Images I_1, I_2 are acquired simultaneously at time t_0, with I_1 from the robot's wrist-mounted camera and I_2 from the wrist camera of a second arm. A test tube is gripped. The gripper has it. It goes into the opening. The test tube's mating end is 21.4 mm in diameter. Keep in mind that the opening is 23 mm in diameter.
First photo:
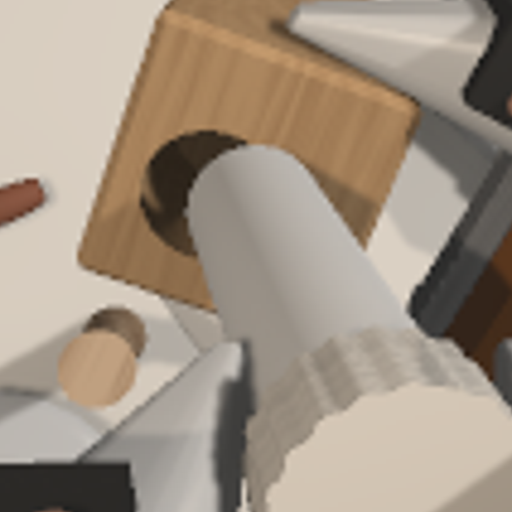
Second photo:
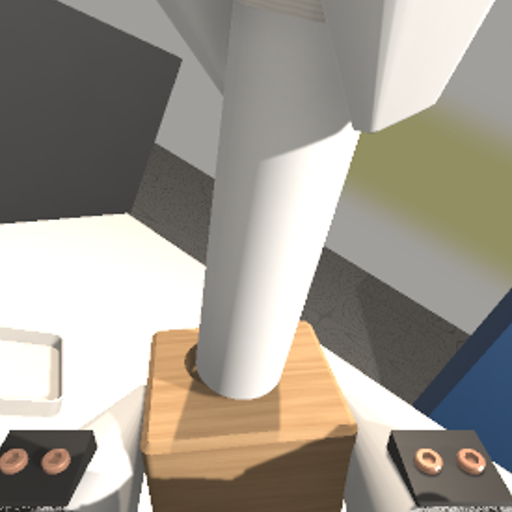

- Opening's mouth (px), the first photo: [209, 196]
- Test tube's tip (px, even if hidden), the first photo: [252, 207]
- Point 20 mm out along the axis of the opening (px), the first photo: [193, 245]
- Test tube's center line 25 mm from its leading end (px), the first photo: [281, 264]
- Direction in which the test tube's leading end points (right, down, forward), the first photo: [-0.26, -0.30, 0.92]
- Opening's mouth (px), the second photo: [227, 359]
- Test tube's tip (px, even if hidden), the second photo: [238, 365]
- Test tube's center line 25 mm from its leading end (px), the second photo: [254, 290]
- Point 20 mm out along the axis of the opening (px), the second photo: [226, 293]
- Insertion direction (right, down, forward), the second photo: [0.00, 0.85, 0.52]
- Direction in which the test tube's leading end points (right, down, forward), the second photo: [-0.14, 0.72, 0.68]
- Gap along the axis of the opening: 0.0032 m
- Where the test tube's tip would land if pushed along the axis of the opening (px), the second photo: [238, 375]
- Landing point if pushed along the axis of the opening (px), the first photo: [254, 199]
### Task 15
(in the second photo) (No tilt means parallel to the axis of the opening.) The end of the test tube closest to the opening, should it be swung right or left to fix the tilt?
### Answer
It should be swung right.
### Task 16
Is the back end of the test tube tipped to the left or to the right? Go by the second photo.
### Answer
right
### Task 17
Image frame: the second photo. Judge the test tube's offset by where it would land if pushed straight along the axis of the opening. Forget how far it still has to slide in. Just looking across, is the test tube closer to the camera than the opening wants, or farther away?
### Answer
closer
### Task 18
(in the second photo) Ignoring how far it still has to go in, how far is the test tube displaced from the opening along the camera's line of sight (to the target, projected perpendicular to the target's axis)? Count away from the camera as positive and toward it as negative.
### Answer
-6.8 mm
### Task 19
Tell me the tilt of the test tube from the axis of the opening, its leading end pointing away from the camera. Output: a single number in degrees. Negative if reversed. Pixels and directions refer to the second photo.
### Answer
12
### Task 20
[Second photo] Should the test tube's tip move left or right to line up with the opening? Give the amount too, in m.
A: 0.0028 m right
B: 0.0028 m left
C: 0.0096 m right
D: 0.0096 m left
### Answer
B
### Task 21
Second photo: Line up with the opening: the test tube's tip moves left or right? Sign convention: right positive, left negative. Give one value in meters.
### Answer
-0.0028
